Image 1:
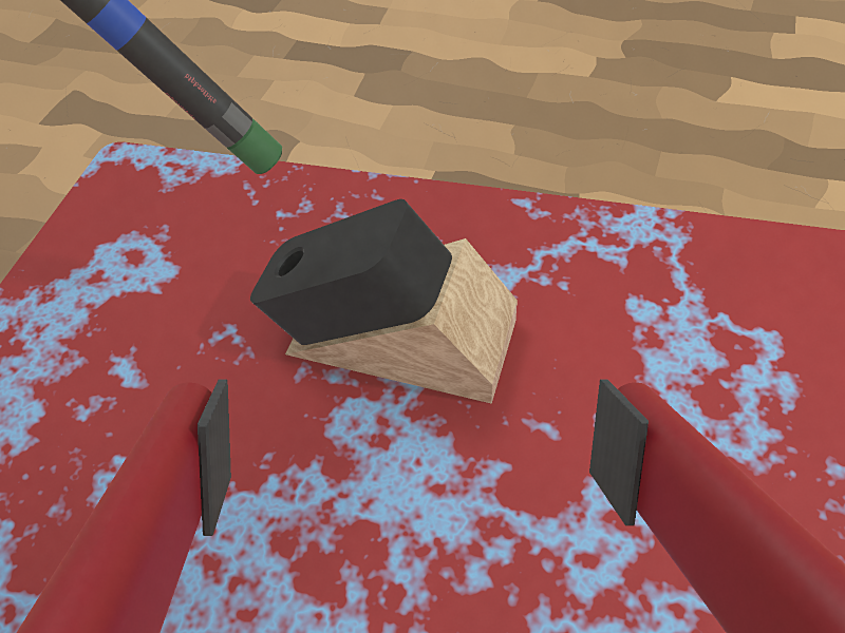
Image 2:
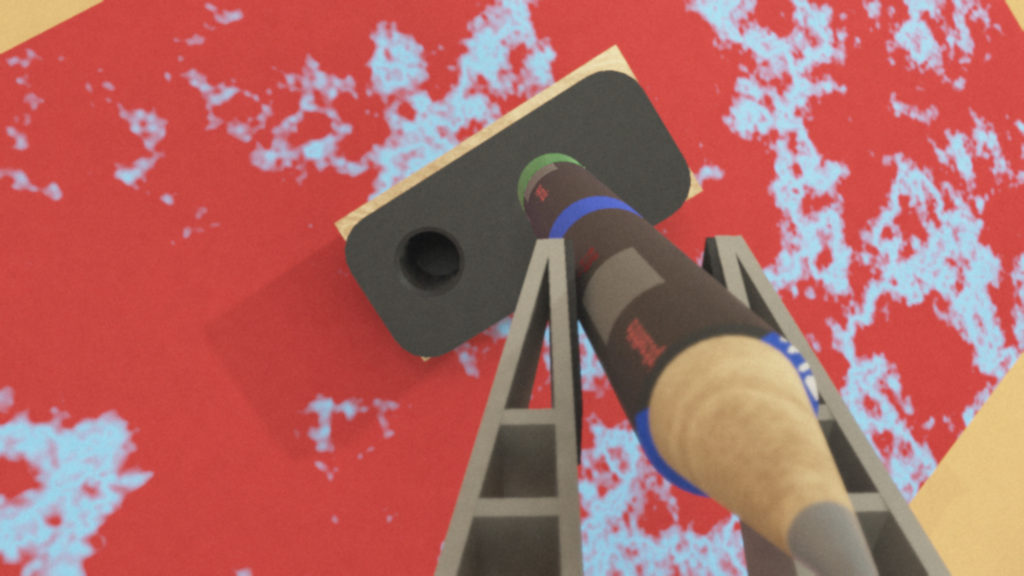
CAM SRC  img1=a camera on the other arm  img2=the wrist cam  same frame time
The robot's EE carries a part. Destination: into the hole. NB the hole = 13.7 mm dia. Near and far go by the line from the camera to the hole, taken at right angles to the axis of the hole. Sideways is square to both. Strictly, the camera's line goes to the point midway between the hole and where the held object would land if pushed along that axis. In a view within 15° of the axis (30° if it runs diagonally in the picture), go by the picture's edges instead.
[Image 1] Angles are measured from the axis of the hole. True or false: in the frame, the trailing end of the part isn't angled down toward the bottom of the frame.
False

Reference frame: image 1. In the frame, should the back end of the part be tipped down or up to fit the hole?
up

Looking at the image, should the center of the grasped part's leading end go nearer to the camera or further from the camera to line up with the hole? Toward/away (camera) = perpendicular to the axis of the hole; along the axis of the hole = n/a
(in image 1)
further

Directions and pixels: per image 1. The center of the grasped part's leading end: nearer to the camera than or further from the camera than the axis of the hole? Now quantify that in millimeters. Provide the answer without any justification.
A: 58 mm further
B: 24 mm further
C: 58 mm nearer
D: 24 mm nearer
D

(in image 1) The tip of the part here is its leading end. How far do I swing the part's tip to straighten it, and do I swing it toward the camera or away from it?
5°, toward the camera

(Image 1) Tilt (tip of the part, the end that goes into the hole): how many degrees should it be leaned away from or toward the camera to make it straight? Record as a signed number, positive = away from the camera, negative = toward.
-5°

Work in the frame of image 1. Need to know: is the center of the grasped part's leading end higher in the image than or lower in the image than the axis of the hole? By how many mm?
higher, 22 mm

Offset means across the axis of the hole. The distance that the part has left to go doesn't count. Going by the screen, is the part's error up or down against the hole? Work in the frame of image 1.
The error is up on the screen.
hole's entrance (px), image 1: x=289, y=261
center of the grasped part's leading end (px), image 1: x=270, y=161
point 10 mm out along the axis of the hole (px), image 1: x=271, y=245
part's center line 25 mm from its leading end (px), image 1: x=214, y=109
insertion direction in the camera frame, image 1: [0.59, 0.61, 0.54]
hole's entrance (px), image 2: x=429, y=261
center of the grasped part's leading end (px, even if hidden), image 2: x=553, y=188
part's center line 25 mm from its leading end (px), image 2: x=569, y=209
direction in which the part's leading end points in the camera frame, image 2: [-0.06, -0.22, 0.97]
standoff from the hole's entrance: 41 mm
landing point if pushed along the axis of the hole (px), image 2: x=548, y=177
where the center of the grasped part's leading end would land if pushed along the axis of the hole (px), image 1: x=346, y=239

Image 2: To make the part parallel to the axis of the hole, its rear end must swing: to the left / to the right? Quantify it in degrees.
left, 4 degrees

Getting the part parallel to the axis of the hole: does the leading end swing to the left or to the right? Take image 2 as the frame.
right

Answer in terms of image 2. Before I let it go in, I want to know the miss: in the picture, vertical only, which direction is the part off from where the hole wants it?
Up
